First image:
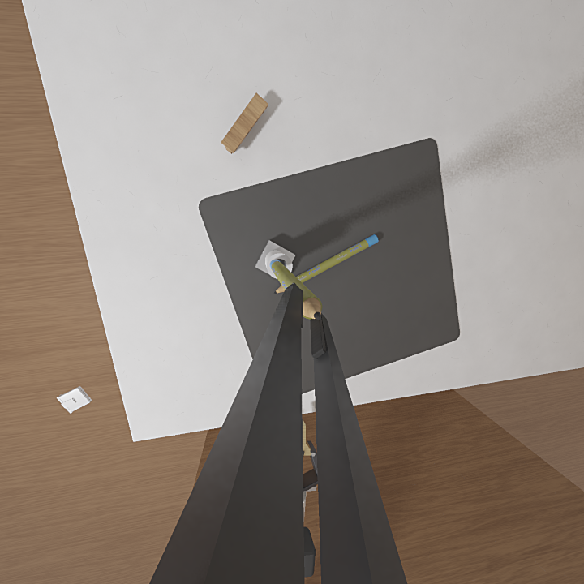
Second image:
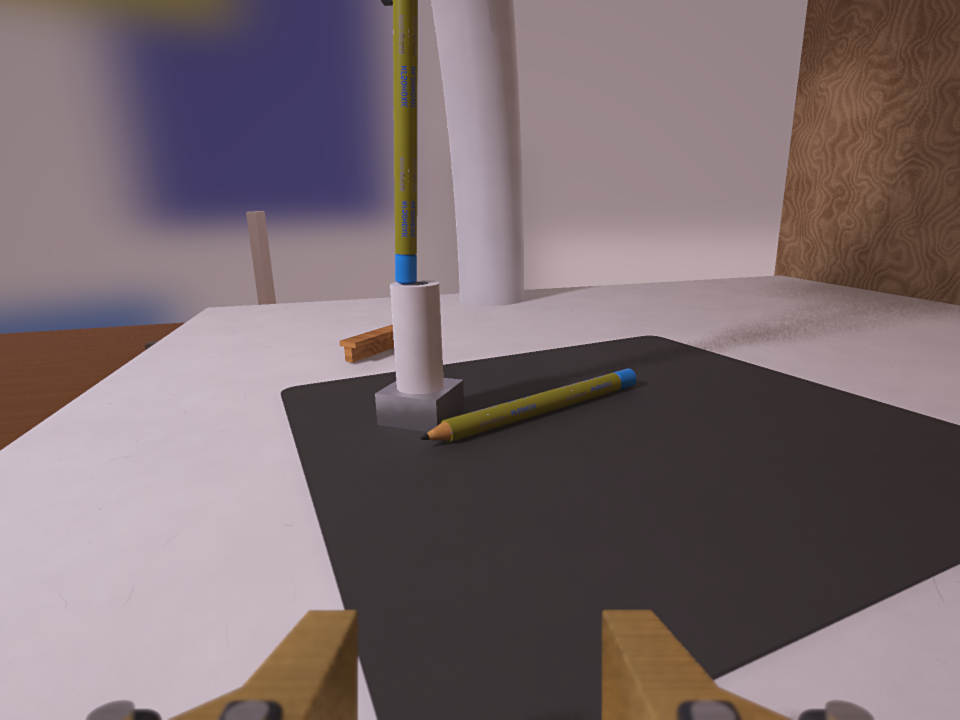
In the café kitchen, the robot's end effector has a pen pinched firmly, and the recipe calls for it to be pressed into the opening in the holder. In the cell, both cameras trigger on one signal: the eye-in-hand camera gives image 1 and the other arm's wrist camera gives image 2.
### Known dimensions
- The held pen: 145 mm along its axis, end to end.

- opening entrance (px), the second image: x=414, y=283
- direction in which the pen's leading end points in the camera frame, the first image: [-0.21, -0.25, 0.94]
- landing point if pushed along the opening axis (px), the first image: x=275, y=264
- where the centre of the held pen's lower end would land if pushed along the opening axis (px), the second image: x=406, y=283
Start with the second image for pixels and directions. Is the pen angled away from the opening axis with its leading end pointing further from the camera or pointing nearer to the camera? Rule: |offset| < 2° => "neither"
further
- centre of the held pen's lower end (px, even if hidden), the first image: x=275, y=264
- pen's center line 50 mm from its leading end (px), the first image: x=283, y=274
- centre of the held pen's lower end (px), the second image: x=406, y=282
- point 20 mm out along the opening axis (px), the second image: x=412, y=242
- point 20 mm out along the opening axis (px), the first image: x=281, y=268
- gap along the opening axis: 0.5 mm
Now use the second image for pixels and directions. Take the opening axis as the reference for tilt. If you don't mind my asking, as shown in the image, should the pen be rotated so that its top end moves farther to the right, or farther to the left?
Its top end should move 3.3° farther to the left.
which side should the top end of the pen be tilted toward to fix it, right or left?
left
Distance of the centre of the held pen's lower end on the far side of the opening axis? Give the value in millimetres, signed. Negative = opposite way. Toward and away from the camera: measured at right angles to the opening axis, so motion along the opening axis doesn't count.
+1.4
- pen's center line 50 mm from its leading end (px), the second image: x=405, y=176
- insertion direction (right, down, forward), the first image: [-0.15, -0.21, 0.96]
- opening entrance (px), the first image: x=279, y=266
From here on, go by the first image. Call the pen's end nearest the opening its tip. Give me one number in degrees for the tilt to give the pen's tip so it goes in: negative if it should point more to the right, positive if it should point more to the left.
-3.2°
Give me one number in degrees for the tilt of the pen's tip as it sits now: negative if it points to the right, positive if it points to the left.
+3.2°
